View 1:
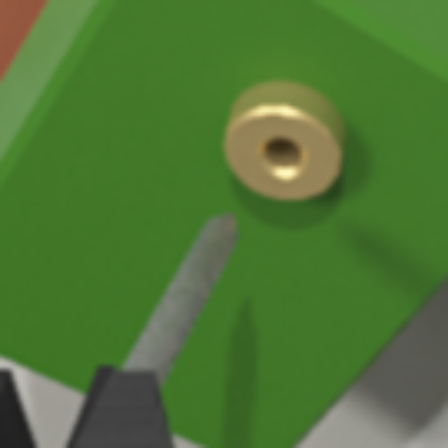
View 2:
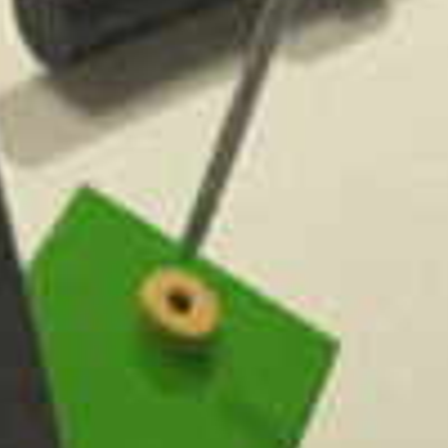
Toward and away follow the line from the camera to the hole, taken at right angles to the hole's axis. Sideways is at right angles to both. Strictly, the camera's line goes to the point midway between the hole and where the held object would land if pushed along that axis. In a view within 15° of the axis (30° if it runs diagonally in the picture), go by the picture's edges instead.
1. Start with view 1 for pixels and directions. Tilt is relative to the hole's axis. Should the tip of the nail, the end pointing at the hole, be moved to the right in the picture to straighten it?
No

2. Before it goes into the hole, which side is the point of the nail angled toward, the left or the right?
It's angled toward the right.

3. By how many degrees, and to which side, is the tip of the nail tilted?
6° to the right

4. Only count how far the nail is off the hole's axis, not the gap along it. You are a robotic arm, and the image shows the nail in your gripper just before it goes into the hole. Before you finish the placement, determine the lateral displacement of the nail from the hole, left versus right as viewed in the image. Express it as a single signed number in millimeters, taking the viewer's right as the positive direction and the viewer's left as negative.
-4 mm

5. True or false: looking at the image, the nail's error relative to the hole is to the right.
False

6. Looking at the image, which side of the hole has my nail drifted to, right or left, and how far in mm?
Left, 4 mm

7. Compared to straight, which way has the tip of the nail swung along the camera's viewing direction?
Away from the camera

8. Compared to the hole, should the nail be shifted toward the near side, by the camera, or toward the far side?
Toward the near side, 2 mm.

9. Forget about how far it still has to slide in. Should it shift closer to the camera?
Yes
